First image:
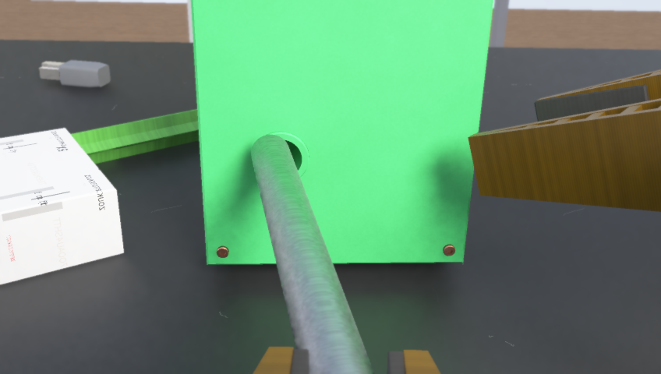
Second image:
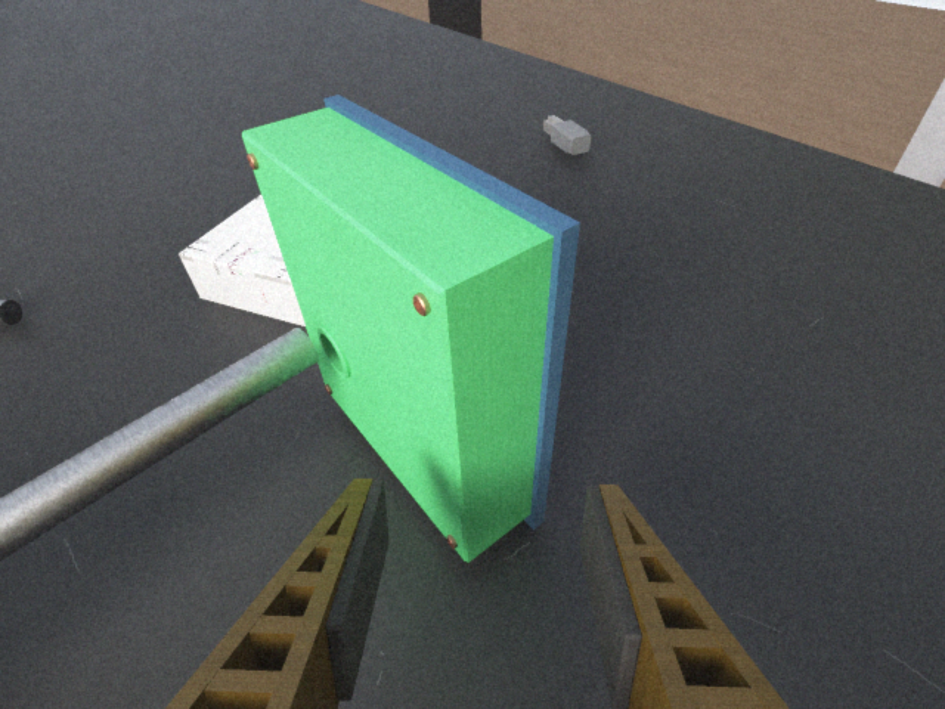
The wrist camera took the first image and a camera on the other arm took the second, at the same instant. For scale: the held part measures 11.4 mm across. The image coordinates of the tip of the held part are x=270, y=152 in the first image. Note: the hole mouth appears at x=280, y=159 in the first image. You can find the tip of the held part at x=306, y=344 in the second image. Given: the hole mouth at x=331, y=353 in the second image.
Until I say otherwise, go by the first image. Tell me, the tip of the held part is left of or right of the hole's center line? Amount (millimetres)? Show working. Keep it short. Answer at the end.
Tip at x=270, y=152, hole at x=280, y=159
Gap along the axis ≈ 5.3 mm
Pushed straight in, it lands at x=270, y=146
Its miss has a component of 11.0 px left
Scale that way ≈ 3.32 px/mm
Offset = 11.0 / 3.32 = 3.3 mm
Answer: 3.3 mm left
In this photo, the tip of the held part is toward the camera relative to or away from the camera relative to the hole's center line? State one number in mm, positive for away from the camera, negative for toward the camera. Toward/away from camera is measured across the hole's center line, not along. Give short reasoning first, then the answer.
The first image: tip at x=270, y=152, hole at x=280, y=159
The second image: tip at x=306, y=344, hole at x=331, y=353
Let g be the gap along the axis, d the offset away from the first image's camera, and s the offset to the right in the first image
s ≈ -3.3 mm
In the first image it looks -1.9 mm out along the axis: 0.38 g + 0.92 d + 0.02 s = -1.9
In the second image it looks 5.0 mm out along the axis: 0.98 g + 0.15 d - 0.15 s = 5.0
Solving: g = 5.2 mm, d = -4.2 mm
Answer: -4.2
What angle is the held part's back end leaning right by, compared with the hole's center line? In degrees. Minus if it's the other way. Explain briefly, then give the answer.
Tip at x=270, y=152
50 mm back along its center line: x=294, y=232
If it were straight, that would be at x=264, y=234
The difference has a component of 30.5 px right
At about 4.39 px/mm, that's 30.5 / 4.39 = 6.9 mm
Its back end leans asin(6.9 / 50) = 8° that way, so its tip points left
Answer: 8
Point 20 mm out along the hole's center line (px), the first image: x=279, y=186
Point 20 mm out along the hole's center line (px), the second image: x=266, y=385
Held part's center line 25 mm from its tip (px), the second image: x=226, y=393
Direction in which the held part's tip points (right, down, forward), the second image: [0.69, -0.52, 0.50]
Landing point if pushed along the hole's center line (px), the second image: x=323, y=336
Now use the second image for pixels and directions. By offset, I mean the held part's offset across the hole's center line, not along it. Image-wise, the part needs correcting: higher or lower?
Lower
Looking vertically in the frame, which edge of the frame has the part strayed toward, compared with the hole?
The top edge
